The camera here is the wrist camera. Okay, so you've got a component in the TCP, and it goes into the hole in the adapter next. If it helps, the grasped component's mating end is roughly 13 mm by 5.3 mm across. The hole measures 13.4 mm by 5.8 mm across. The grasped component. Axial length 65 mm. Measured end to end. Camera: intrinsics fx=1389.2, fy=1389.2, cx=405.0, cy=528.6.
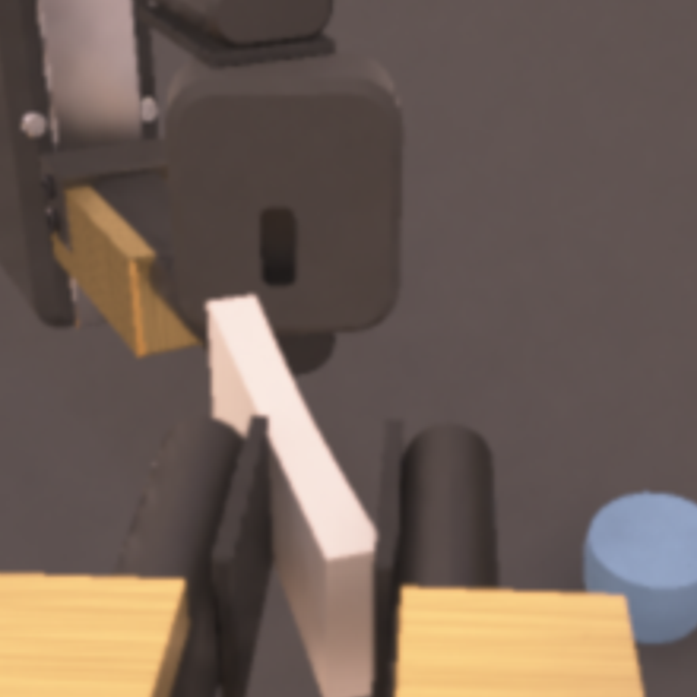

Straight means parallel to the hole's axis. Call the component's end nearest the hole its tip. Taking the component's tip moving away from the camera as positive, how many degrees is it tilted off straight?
-4°
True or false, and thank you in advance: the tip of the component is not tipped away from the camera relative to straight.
True
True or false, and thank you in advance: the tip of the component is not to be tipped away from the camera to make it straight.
False
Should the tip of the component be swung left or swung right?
It should be swung right.
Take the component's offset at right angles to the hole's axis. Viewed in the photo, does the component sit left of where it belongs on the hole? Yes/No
Yes
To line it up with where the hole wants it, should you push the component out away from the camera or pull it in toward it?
Pull in
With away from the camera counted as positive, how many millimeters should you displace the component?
-4.8 mm
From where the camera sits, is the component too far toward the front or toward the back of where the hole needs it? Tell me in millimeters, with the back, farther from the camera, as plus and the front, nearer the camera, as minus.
+4.8 mm
